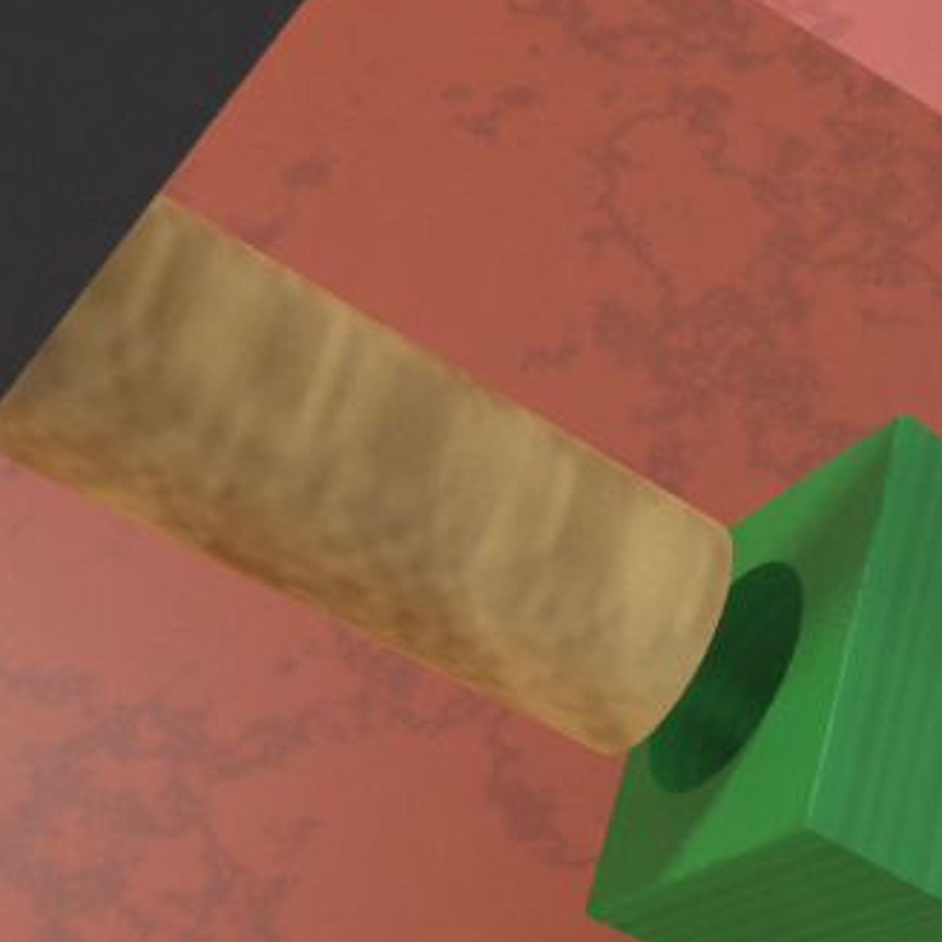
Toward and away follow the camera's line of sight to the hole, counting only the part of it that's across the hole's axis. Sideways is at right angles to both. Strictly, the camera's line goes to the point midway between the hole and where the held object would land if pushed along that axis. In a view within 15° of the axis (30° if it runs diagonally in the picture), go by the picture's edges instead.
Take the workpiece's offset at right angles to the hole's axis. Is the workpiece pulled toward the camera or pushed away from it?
pulled
